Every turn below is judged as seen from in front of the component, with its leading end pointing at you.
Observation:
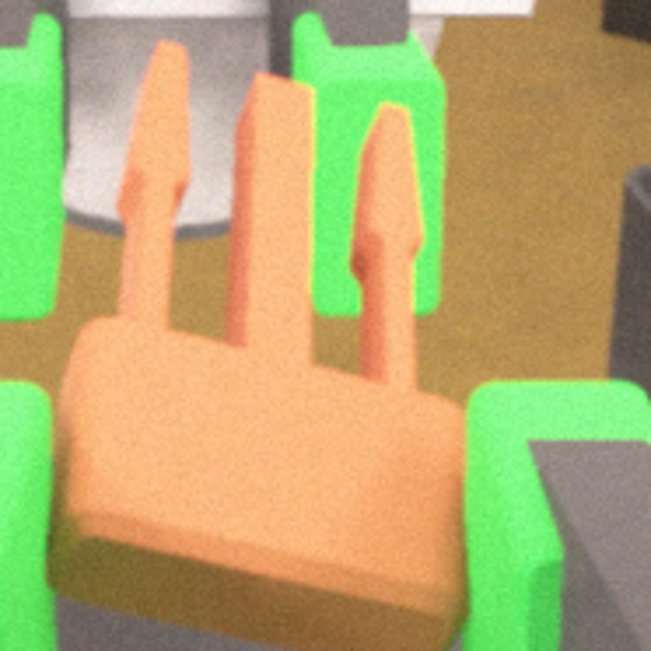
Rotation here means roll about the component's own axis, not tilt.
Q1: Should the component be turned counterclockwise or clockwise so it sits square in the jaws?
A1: clockwise

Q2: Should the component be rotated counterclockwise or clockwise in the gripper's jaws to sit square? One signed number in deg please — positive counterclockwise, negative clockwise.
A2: -18
